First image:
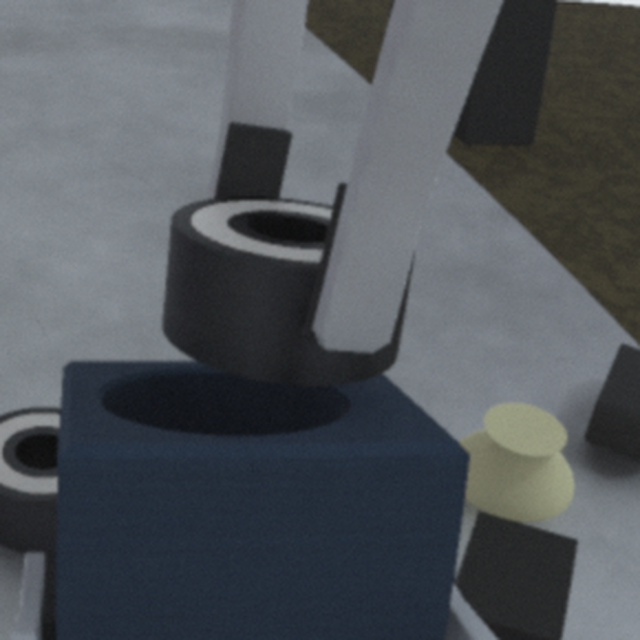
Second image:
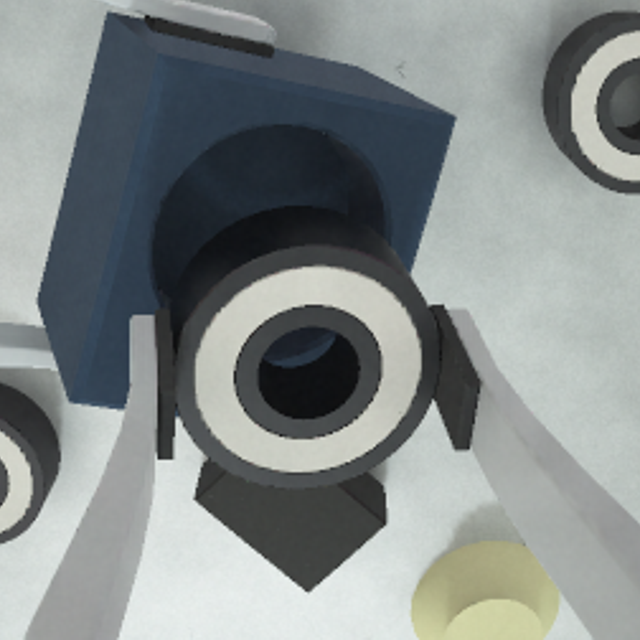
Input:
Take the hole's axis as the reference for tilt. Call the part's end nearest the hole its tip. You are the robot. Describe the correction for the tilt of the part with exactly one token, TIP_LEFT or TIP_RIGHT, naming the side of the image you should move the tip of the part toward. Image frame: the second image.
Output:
TIP_LEFT
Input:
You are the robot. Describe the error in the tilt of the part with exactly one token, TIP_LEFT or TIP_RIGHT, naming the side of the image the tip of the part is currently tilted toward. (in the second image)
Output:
TIP_RIGHT
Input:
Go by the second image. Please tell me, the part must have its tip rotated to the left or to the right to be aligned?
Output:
To the left.
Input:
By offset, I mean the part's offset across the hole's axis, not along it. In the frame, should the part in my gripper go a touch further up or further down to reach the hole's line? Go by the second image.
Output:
up
